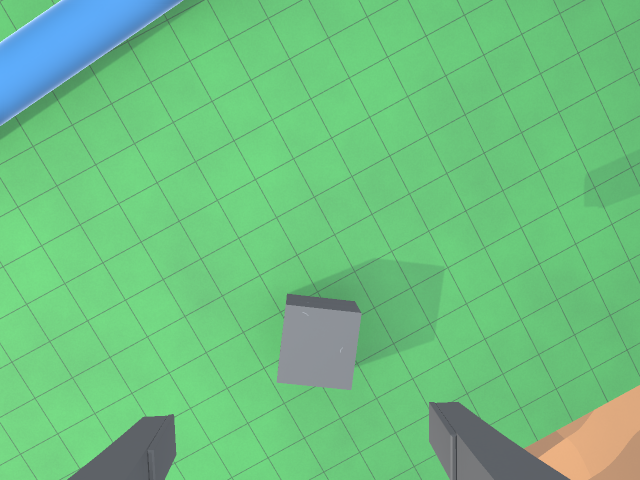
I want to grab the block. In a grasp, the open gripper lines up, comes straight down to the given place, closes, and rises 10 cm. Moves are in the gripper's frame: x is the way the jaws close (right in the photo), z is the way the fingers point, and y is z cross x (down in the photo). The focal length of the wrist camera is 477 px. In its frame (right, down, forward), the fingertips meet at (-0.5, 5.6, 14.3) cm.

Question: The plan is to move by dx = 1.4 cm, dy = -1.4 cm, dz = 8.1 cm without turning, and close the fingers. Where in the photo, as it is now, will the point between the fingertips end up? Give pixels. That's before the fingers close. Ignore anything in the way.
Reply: (329, 315)

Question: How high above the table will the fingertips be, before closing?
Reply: 1.1 cm

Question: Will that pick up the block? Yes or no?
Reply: Yes

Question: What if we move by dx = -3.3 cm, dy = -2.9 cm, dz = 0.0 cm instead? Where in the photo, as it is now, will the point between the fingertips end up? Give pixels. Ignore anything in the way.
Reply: (187, 336)

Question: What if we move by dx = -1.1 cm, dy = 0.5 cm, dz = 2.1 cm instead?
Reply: (271, 414)

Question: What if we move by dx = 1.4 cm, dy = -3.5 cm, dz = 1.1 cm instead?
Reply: (344, 302)

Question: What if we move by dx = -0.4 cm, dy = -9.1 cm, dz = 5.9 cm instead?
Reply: (285, 144)
